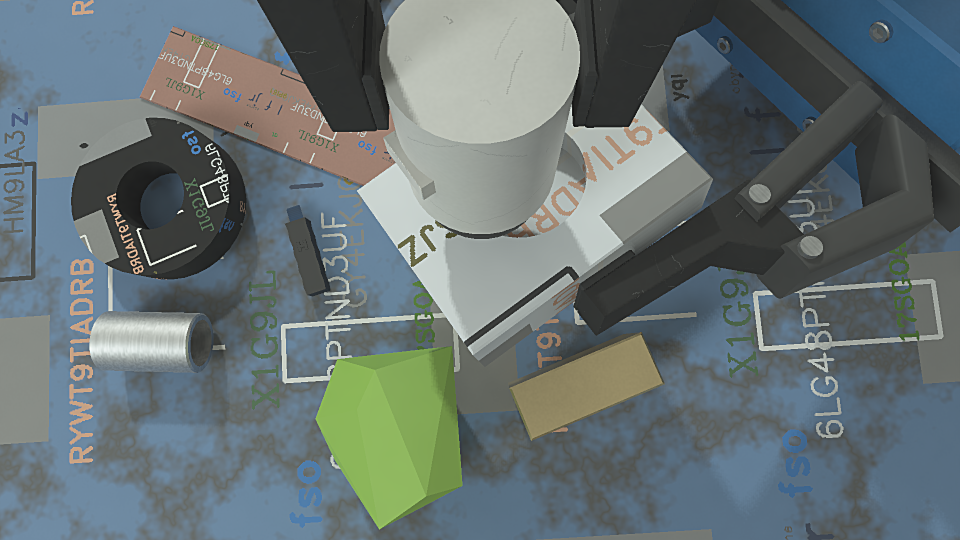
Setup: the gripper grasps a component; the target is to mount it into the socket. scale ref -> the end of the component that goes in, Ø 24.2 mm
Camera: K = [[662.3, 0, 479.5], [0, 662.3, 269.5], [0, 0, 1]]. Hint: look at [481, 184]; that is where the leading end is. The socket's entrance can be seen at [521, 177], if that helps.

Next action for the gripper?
Swing the component's rear end 9 degrees left and 2 degrees farther from the camera, pivoting on its leading end. Shift the component 8 mm right and 3 mm farther from the camera. Then slide it straight in.
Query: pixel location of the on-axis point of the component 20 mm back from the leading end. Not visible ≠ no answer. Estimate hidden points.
[480, 136]
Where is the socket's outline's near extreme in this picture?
[540, 234]
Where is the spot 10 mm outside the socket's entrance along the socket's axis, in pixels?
[516, 155]
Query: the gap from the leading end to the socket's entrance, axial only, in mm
9
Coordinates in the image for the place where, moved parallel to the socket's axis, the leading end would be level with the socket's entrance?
[488, 201]
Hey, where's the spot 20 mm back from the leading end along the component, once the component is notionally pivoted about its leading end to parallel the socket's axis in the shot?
[463, 137]
